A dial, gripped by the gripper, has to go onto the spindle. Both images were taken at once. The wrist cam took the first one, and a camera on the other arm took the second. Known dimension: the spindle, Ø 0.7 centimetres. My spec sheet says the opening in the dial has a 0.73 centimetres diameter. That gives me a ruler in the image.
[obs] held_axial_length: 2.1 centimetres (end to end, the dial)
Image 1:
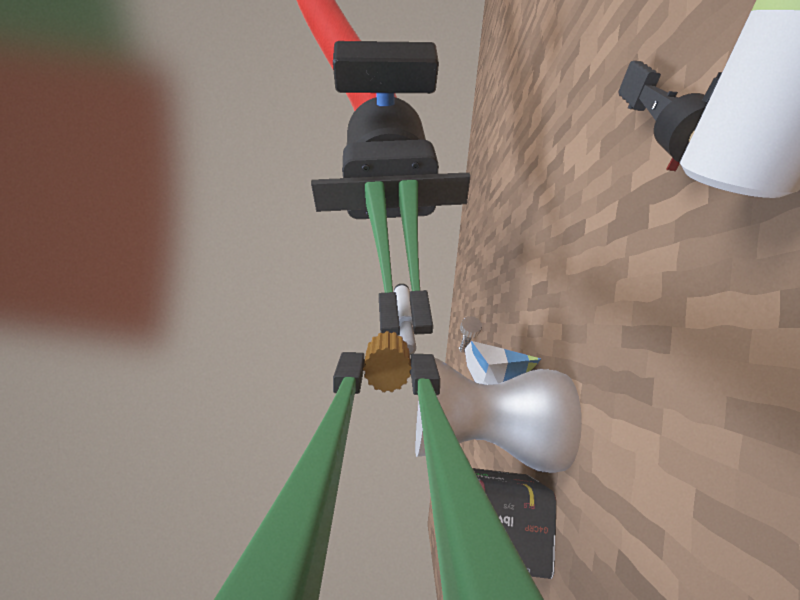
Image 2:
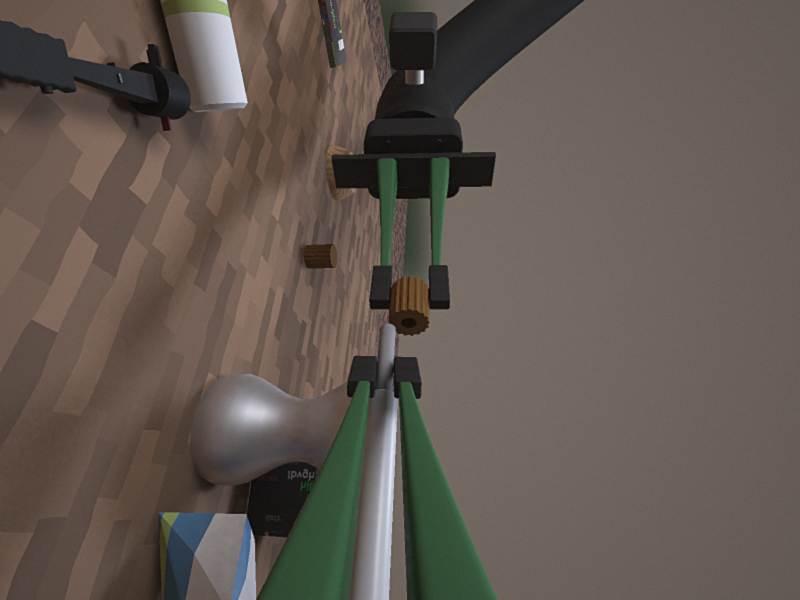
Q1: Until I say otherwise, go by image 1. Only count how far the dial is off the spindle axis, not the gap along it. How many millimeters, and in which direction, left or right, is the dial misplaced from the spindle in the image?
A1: 9 mm, left
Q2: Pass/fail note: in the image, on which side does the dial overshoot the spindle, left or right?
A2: Left
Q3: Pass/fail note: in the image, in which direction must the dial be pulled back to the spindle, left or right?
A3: Right
